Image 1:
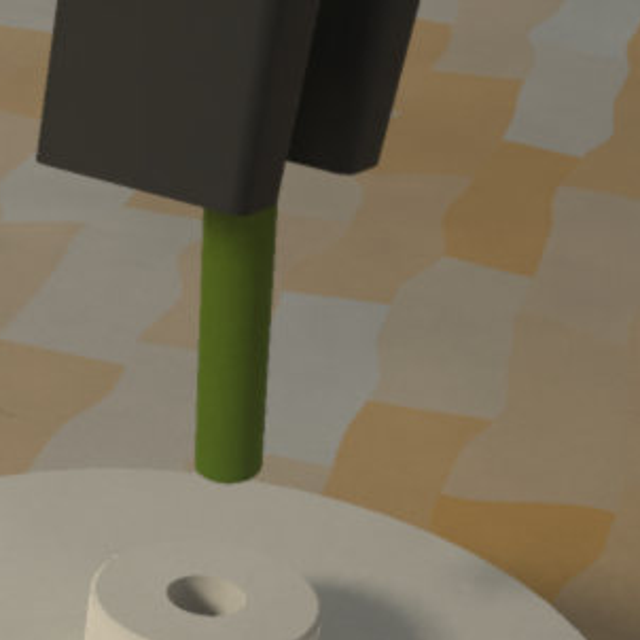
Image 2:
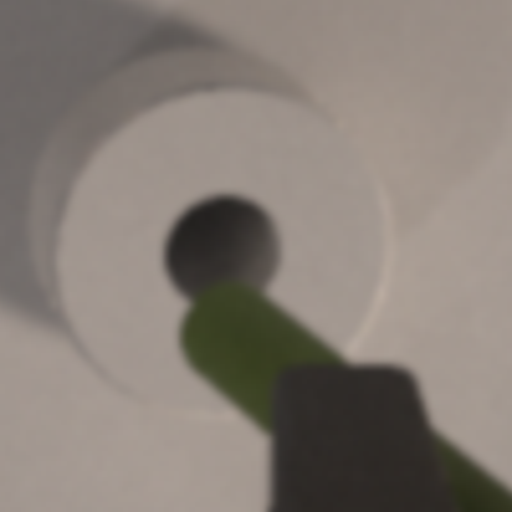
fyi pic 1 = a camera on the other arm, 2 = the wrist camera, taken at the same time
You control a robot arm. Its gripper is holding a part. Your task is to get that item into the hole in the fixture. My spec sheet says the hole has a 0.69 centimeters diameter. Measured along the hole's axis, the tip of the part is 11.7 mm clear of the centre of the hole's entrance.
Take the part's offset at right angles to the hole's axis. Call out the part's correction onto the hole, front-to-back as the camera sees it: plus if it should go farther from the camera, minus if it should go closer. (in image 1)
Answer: -2.2 mm
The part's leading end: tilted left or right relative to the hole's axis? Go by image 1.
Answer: Right
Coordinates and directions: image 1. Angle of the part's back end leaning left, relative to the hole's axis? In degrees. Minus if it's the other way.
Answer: 5
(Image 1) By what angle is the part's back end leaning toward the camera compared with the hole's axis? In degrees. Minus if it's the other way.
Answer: 10
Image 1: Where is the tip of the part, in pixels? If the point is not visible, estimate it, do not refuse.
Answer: (228, 463)
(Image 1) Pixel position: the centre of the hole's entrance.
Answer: (206, 595)
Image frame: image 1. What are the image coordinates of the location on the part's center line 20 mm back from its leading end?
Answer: (238, 255)
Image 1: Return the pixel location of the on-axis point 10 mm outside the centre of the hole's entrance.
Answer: (221, 492)
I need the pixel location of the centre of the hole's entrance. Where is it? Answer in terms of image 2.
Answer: (223, 253)
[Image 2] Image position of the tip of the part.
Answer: (227, 331)
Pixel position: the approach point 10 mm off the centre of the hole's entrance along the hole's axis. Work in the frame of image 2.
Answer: (259, 308)
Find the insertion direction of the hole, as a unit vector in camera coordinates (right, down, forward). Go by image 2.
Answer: [-0.15, -0.18, 0.97]
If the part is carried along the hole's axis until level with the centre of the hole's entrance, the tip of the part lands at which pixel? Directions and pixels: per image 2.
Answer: (186, 265)
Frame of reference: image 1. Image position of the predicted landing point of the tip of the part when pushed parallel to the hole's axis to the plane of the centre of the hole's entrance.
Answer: (210, 583)
